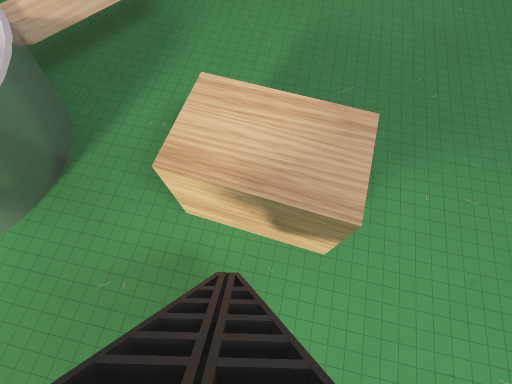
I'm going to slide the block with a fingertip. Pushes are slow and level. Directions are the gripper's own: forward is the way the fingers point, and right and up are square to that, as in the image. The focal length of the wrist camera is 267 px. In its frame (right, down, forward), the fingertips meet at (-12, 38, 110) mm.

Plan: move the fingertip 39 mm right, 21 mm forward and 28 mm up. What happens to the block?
It slides, and turns counterclockwise by about 15° (seen from above).
